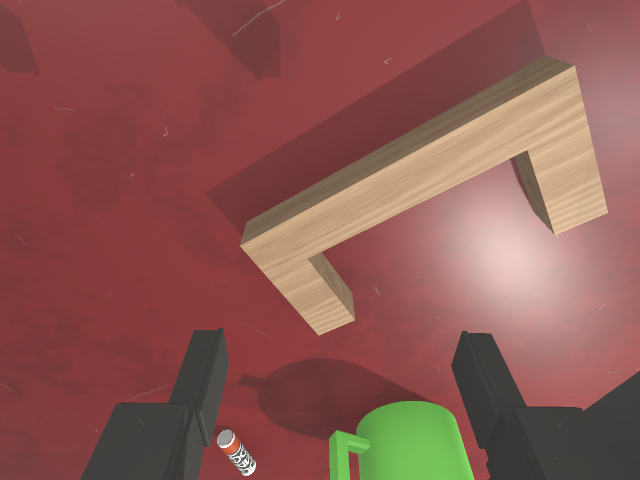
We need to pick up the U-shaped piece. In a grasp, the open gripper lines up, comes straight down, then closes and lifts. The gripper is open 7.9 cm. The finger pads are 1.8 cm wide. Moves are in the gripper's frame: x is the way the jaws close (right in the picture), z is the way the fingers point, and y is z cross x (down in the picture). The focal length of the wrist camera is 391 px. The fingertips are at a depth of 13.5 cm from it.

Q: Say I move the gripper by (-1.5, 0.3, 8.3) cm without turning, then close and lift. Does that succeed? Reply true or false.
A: true
